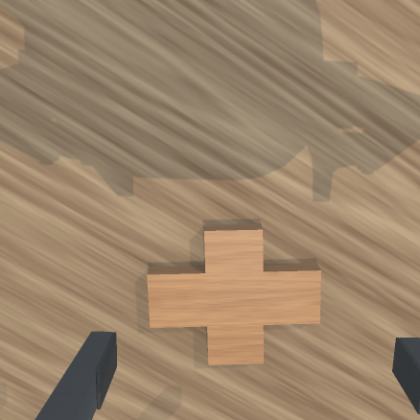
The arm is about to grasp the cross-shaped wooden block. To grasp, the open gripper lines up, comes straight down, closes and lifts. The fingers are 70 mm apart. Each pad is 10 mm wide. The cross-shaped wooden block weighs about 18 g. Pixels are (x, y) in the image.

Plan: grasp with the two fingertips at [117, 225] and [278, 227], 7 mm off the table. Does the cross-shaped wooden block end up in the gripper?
No
